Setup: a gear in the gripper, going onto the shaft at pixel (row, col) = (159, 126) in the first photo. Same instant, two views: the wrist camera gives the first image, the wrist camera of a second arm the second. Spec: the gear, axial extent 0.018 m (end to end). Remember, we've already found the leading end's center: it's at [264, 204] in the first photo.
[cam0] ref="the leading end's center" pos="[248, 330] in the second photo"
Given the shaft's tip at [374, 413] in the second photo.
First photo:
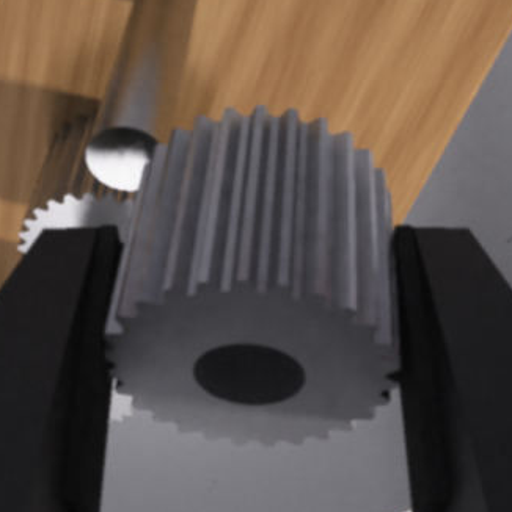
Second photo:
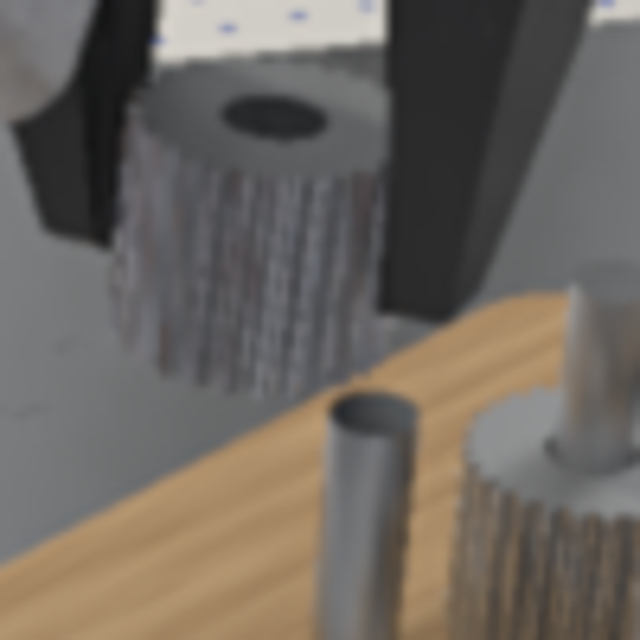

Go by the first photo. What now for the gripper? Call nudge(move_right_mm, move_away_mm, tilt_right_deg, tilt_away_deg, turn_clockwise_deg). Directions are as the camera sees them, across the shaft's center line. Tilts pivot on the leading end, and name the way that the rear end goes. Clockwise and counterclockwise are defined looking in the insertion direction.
nudge(-12.8, -1.1, 2, -3, 0)
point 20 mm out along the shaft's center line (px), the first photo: [87, 331]
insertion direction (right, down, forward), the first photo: [0.03, -0.74, 0.68]
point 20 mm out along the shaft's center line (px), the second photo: [395, 181]
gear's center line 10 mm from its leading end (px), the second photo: [262, 215]
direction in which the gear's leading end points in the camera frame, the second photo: [-0.07, 0.75, 0.65]
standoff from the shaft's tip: 2 mm
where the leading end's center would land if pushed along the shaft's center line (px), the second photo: [247, 357]
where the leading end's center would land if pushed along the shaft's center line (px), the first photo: [264, 186]
